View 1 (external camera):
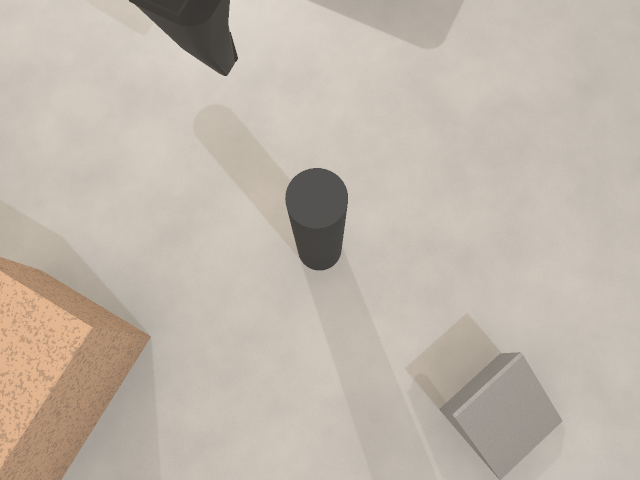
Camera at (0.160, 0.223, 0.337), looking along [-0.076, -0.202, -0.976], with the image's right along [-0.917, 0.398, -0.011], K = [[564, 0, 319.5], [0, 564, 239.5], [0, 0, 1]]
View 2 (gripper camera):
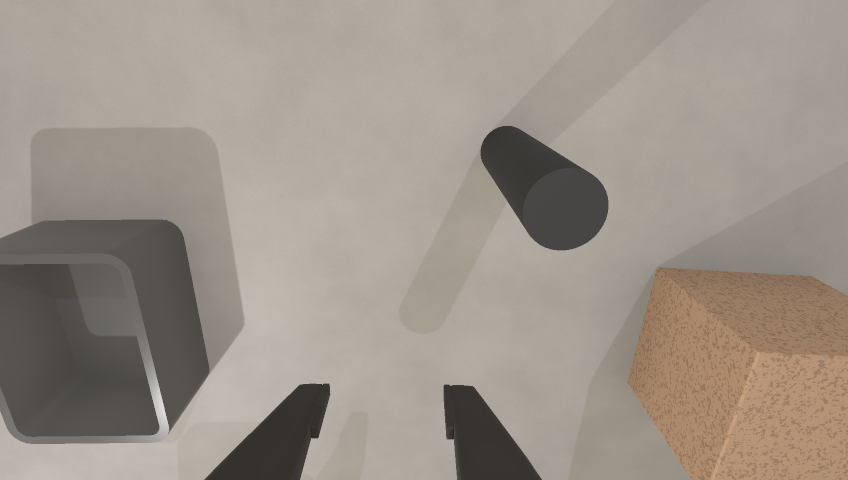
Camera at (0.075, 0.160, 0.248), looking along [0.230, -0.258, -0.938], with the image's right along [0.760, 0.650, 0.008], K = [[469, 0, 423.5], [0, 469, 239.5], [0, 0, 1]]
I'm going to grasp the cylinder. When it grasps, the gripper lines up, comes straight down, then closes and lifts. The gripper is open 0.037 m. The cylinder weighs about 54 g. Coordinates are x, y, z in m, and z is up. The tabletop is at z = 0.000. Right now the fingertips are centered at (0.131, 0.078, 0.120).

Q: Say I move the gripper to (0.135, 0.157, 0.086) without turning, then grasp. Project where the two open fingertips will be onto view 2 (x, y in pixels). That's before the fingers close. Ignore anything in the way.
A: (491, 190) and (595, 191)

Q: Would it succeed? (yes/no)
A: yes

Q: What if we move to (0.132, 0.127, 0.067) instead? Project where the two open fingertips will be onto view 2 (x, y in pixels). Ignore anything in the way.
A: (429, 229) and (520, 230)

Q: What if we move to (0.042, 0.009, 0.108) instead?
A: (10, 356) and (118, 357)

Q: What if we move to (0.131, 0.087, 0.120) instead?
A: (346, 371) and (460, 372)

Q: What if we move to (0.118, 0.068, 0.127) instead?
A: (275, 399) and (393, 400)
